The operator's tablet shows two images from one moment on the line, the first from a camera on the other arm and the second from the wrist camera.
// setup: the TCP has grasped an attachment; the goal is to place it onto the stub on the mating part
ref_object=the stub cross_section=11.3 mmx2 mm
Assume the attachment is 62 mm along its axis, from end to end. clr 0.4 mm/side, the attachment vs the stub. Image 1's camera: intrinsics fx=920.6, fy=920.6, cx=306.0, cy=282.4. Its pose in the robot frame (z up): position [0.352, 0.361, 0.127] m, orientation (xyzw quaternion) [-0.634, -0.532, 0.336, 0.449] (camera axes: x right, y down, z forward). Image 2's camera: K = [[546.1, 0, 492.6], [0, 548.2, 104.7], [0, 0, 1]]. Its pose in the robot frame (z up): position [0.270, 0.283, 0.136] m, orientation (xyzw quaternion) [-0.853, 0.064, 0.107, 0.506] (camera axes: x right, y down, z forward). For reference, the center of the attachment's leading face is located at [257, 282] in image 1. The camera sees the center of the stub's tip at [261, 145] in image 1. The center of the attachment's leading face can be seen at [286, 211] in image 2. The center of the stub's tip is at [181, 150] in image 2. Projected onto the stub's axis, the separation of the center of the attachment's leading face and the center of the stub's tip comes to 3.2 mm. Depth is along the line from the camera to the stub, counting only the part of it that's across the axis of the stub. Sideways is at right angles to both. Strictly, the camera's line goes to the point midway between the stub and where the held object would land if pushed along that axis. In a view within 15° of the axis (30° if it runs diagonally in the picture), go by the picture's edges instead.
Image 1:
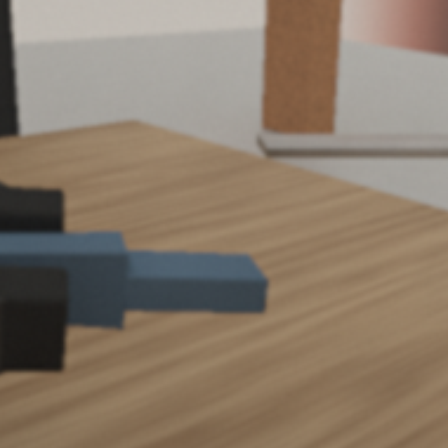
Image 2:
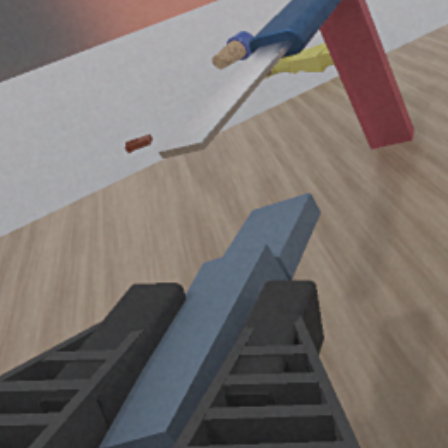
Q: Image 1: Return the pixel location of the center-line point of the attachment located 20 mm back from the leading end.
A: [146, 279]
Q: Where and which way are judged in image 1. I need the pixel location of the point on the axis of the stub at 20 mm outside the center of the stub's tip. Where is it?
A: [156, 145]
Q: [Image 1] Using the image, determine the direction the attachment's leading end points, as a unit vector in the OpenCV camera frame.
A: [0.95, 0.03, 0.30]
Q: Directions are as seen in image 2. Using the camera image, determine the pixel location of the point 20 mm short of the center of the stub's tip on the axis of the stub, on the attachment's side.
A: [132, 205]
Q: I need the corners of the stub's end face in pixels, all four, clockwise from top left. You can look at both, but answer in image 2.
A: [158, 152], [201, 142], [205, 149], [162, 159]
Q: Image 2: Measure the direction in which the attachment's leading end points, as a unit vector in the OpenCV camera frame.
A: [-0.04, -0.39, 0.92]
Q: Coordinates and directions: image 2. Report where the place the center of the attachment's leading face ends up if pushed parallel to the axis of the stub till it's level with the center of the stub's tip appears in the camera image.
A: [291, 202]
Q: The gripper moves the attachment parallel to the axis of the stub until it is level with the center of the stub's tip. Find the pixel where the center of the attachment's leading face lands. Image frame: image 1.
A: [274, 282]
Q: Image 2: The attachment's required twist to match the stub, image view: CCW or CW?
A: CW
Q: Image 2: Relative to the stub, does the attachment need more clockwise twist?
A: Yes.
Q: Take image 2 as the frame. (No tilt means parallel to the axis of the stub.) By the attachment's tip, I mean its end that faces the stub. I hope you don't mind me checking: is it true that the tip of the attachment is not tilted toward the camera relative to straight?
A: Yes
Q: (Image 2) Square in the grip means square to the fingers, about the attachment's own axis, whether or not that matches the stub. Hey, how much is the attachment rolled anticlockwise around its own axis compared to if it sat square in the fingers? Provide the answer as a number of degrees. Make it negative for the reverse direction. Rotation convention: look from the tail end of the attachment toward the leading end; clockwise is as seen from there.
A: 18
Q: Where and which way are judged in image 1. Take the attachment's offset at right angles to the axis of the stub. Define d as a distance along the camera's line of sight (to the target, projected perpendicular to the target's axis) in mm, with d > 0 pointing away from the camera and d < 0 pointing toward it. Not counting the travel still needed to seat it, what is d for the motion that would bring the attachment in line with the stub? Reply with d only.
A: 11.3
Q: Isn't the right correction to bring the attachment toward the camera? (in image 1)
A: No
